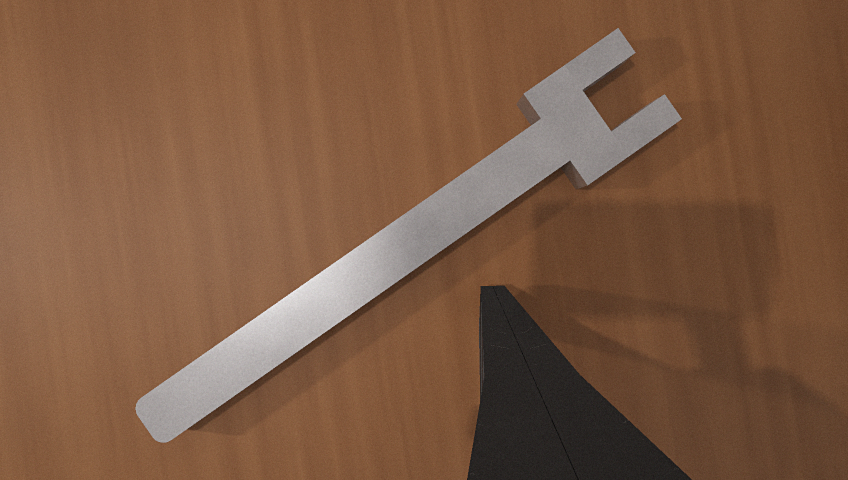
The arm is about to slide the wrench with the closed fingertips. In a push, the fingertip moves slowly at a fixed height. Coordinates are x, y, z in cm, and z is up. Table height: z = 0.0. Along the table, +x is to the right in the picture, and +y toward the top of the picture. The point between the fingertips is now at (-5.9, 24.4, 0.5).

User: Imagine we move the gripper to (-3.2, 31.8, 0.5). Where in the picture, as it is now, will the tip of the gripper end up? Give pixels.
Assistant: (565, 98)

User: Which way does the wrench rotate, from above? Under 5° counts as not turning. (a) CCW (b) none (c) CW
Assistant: a
